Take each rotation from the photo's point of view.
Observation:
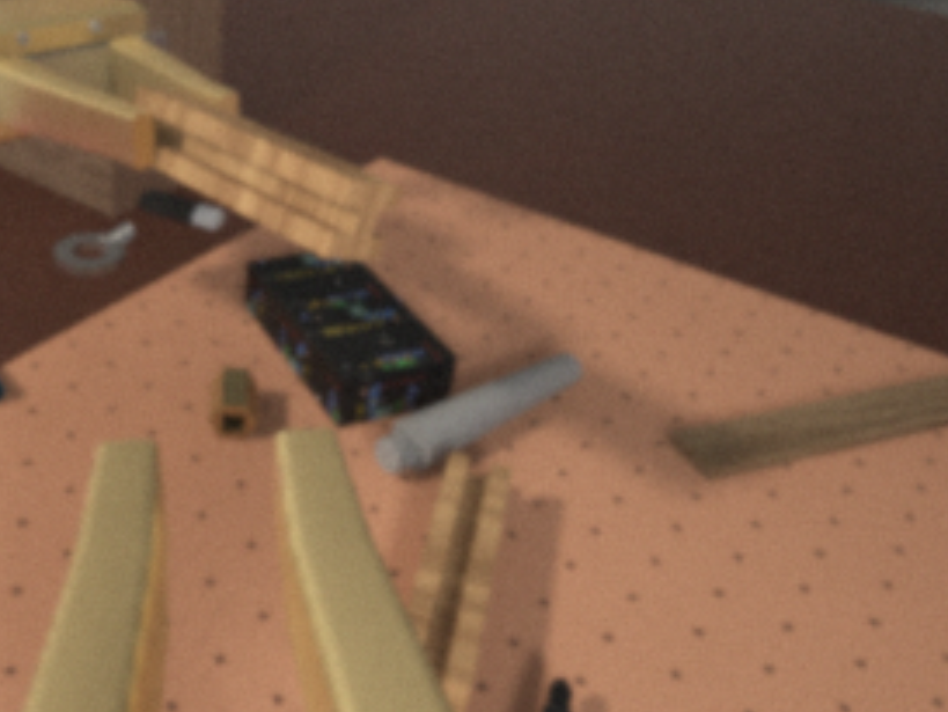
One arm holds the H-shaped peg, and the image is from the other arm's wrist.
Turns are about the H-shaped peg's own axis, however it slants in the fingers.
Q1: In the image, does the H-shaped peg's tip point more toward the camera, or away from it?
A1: Toward
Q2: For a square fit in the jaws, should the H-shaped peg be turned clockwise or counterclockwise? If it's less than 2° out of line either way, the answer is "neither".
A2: Counterclockwise
